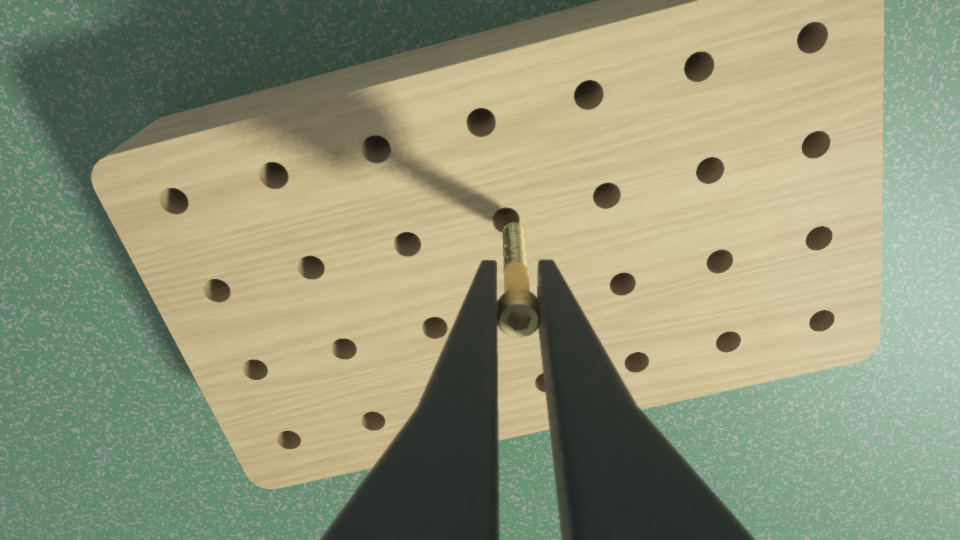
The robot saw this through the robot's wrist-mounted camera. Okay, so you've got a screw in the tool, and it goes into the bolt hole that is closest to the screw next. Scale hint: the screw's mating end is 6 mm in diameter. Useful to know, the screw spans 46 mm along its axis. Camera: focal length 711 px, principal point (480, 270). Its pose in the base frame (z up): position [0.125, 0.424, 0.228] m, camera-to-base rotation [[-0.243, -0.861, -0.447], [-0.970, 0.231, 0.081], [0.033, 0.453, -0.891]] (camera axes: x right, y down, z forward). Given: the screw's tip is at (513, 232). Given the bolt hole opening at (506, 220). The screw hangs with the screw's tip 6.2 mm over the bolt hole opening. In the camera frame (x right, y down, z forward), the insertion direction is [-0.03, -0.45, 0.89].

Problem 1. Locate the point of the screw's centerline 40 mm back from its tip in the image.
(518, 307)

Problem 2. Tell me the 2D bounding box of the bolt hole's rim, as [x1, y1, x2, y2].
[492, 207, 519, 232]

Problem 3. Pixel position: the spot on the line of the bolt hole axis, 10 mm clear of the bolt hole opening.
(508, 235)

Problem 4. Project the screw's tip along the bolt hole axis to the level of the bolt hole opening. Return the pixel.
(511, 223)

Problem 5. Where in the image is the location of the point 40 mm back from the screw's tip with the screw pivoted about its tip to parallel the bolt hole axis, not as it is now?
(527, 306)

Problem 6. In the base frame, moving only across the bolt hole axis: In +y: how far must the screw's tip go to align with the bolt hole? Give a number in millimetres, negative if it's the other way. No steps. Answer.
1

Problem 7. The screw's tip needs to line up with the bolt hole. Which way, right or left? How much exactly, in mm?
Left, 1 mm

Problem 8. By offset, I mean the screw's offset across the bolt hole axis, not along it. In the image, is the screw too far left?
No

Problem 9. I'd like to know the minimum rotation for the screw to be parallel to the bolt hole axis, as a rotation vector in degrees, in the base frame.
[3, -1, 0]

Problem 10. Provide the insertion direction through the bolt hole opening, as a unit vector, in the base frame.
[0.00, 0.00, -1.00]

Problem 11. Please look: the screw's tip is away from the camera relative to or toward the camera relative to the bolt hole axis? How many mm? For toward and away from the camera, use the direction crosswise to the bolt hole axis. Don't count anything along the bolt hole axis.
Away, 1 mm

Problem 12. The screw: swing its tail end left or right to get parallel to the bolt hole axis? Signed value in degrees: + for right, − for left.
3
